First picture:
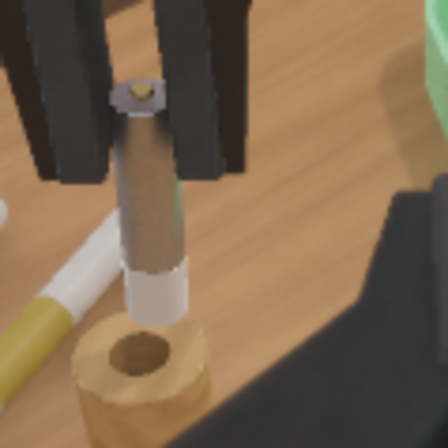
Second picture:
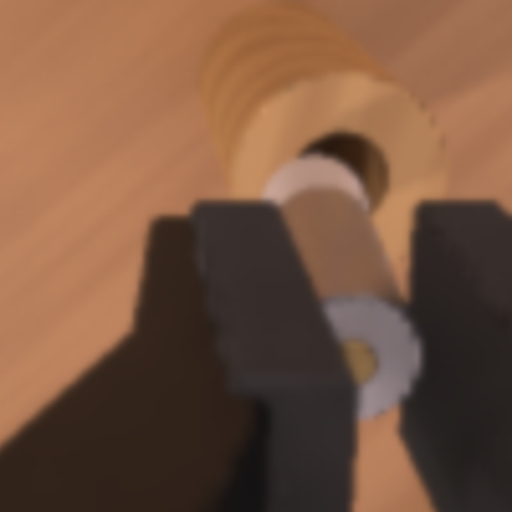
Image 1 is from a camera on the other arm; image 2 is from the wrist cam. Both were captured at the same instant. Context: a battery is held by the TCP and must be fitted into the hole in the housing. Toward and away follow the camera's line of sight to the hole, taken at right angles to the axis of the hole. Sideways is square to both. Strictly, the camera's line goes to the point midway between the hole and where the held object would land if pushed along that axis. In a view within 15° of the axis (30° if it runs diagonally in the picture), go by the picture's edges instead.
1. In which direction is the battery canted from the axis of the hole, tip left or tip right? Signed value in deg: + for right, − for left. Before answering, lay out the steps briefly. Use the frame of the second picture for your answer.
Tip at (312, 205)
30 mm back along its center line: (337, 299)
If it were straight, that would be at (358, 292)
The difference has a component of 22.4 px left
At about 11.91 px/mm, that's 22.4 / 11.91 = 1.9 mm
Its tail end leans asin(1.9 / 30) = 4° that way, so its tip points right
So: 4
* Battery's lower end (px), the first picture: (158, 307)
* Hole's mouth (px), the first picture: (139, 353)
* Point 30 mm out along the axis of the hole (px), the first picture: (116, 224)
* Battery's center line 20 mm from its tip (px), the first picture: (151, 217)
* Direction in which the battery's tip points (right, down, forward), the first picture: [-0.06, 0.75, 0.66]
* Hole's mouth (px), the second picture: (340, 179)
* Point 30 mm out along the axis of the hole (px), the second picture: (389, 255)
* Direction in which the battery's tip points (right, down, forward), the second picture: [0.06, -0.33, 0.94]
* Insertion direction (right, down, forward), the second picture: [0.00, -0.31, 0.95]
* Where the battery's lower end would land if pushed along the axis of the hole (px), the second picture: (299, 180)
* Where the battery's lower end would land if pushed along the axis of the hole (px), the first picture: (165, 352)
